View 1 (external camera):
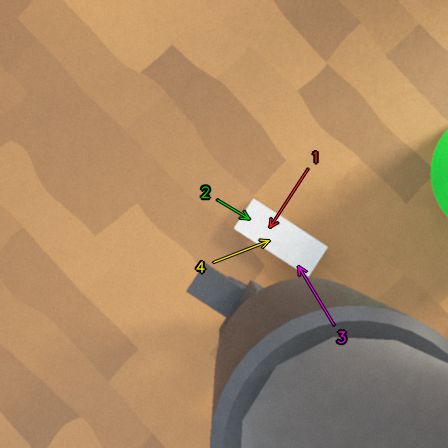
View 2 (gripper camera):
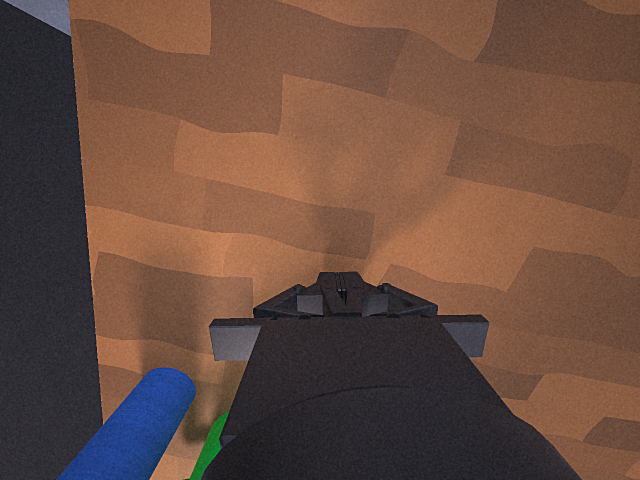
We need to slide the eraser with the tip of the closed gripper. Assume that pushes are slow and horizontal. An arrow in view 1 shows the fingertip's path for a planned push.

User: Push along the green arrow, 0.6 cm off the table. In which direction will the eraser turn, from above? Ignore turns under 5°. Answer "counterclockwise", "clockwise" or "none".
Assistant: none
